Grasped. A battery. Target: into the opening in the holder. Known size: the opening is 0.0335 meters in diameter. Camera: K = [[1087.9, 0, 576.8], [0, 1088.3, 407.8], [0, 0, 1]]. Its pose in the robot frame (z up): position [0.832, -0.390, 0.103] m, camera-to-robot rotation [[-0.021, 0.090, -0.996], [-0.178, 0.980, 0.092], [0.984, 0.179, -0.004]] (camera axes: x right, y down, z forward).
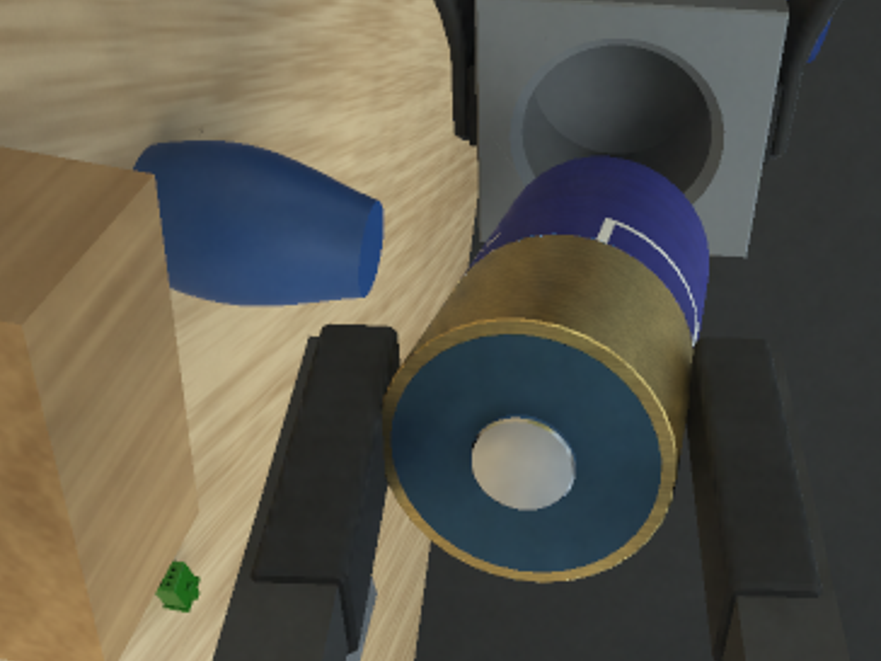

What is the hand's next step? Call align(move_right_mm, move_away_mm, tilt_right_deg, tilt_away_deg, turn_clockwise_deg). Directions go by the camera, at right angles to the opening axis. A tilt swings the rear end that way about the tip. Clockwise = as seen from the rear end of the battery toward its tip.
align(1.6, -3.9, 7, 13, 0)
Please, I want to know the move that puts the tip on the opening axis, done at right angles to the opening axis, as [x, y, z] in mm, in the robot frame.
[2.4, -3.4, 1.1]
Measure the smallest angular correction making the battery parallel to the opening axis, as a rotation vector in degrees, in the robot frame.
[4, -8, 12]
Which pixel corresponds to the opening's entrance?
x=616, y=142
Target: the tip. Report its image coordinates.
x=603, y=260
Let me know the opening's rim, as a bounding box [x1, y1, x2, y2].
[521, 50, 712, 224]
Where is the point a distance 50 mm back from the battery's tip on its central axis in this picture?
x=543, y=412
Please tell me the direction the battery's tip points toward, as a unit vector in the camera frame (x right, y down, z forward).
[0.16, -0.47, 0.87]
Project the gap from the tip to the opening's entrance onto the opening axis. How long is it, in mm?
30.8 mm
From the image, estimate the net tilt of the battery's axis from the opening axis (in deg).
14.9°
